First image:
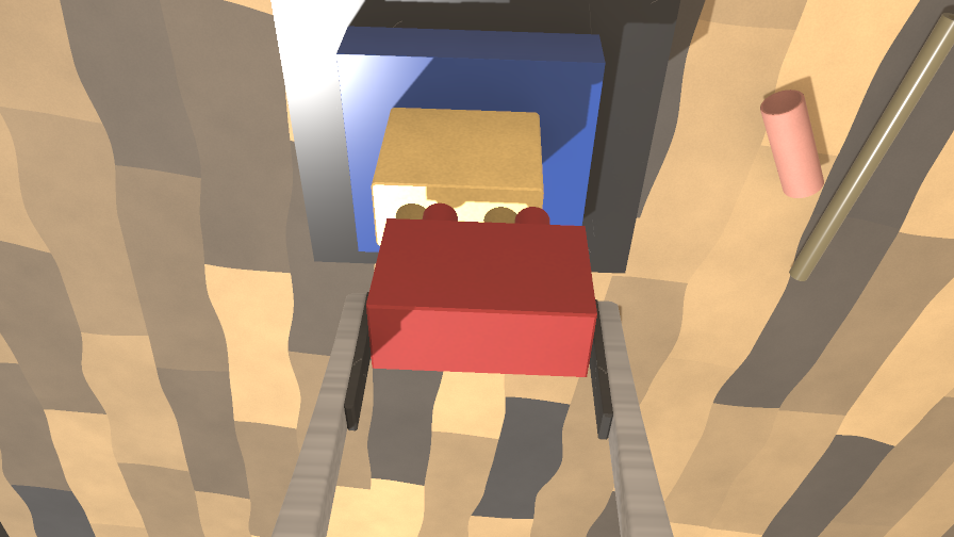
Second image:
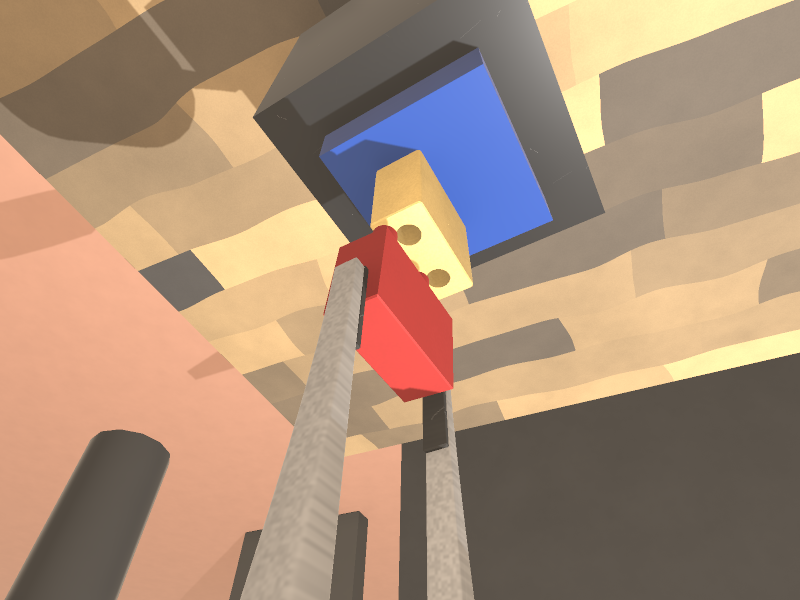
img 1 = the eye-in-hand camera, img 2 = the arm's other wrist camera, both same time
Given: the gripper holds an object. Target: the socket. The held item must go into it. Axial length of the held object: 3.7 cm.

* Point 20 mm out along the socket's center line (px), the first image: (451, 281)
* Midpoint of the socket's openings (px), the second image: (424, 257)
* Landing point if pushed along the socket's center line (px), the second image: (402, 248)
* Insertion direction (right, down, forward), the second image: [0.03, -0.67, 0.74]
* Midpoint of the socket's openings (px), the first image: (457, 219)
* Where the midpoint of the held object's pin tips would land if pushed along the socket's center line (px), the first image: (486, 204)
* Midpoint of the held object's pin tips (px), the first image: (486, 218)
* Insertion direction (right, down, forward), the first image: [0.04, -0.66, 0.75]
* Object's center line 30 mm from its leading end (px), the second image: (394, 332)

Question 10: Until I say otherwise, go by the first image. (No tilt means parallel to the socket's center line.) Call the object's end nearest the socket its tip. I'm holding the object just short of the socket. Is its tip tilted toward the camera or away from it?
Away from the camera.
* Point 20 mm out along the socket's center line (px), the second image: (425, 301)

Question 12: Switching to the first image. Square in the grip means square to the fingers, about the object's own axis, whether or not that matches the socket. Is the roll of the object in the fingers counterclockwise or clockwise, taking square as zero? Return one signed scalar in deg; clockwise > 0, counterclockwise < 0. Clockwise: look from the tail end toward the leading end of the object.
0
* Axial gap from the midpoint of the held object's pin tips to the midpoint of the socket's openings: 4.6 mm
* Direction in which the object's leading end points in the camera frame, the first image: [0.04, -0.61, 0.79]
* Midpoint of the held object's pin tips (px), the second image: (401, 257)

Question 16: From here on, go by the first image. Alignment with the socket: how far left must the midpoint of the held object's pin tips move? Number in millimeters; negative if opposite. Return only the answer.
6.1

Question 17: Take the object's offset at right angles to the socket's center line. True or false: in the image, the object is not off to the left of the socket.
True

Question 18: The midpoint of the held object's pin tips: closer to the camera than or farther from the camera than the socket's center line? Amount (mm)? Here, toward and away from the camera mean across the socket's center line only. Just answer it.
Closer, 4.4 mm
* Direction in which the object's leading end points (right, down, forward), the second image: [0.07, -0.69, 0.72]
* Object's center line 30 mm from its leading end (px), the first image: (481, 314)

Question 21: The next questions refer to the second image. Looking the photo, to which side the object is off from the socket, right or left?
Left
